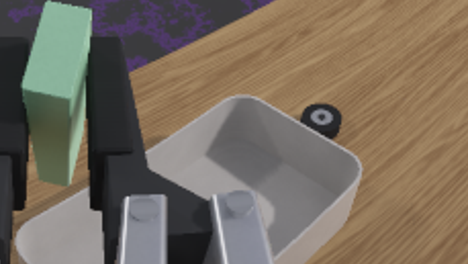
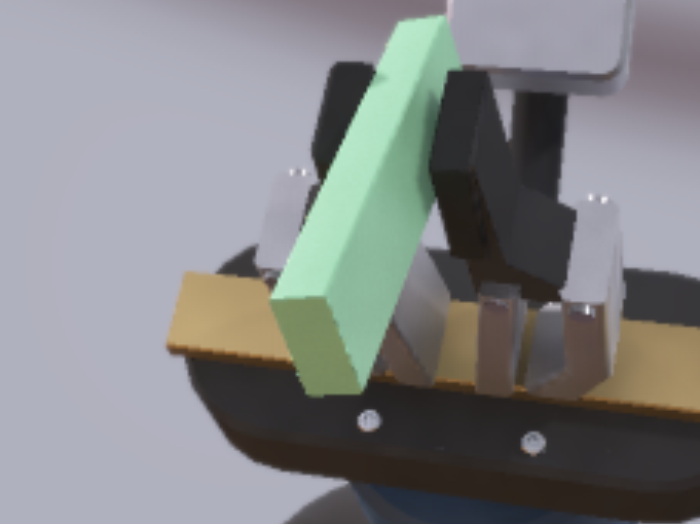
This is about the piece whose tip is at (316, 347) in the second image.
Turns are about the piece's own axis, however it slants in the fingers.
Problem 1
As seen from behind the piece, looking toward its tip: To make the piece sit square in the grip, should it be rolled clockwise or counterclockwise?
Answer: Counterclockwise

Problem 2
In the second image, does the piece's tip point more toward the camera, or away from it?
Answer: Toward

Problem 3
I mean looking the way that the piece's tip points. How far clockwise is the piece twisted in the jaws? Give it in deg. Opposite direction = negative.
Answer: 13.4

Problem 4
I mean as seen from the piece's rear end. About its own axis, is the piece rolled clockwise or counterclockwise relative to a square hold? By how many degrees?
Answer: 13.4° clockwise

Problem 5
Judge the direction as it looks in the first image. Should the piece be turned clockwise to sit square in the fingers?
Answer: No
